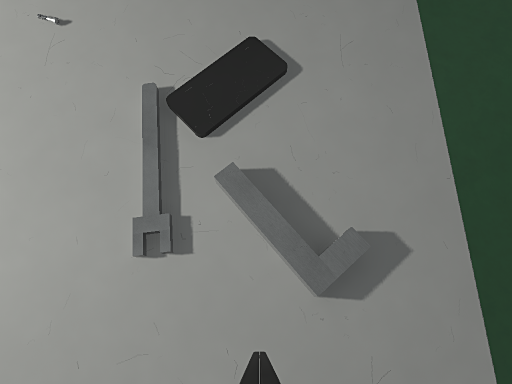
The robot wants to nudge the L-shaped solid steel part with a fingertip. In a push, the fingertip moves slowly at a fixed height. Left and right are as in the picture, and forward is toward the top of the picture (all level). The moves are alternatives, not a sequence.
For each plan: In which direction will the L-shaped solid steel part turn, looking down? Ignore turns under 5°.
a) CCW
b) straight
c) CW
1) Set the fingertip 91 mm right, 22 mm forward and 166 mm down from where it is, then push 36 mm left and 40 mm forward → b
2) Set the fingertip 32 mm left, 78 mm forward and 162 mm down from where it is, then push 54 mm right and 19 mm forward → c
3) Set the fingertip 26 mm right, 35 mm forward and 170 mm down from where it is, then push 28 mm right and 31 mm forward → a
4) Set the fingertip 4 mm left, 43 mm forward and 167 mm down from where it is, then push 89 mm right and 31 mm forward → a
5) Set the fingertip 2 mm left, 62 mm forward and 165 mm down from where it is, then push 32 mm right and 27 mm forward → b
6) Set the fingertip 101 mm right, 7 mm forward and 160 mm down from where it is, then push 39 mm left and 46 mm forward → b
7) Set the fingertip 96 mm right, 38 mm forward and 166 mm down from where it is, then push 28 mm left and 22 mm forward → b
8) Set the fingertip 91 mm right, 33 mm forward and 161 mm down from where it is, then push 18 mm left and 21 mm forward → b
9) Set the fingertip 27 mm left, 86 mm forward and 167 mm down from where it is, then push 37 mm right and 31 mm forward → c
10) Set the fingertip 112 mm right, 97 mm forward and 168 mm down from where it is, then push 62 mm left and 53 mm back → c
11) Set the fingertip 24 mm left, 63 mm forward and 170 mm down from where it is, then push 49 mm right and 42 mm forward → c
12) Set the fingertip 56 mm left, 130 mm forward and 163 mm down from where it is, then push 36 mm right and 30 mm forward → c
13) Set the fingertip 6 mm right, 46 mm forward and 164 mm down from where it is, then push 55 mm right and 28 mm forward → a
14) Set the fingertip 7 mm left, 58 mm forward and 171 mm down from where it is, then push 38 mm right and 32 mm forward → b
